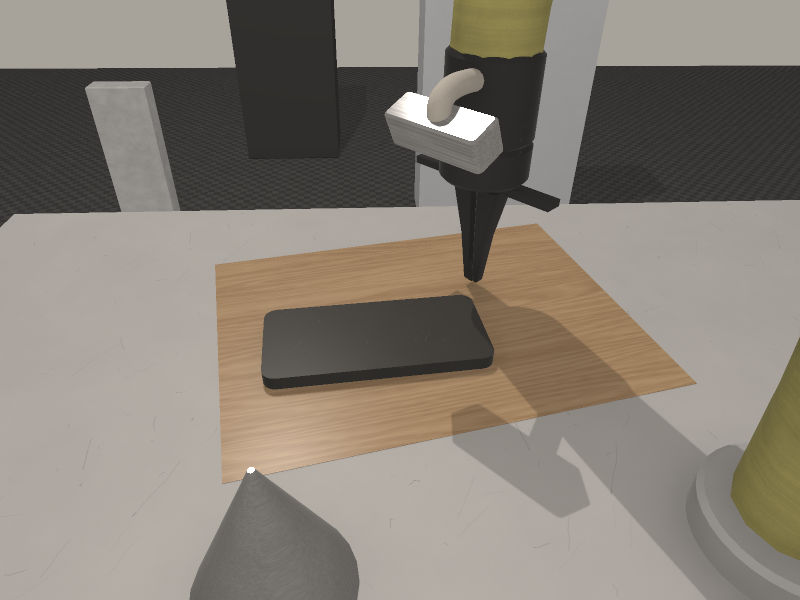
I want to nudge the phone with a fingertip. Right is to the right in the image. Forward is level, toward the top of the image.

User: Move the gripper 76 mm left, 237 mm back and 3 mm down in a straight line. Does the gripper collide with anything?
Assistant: Yes
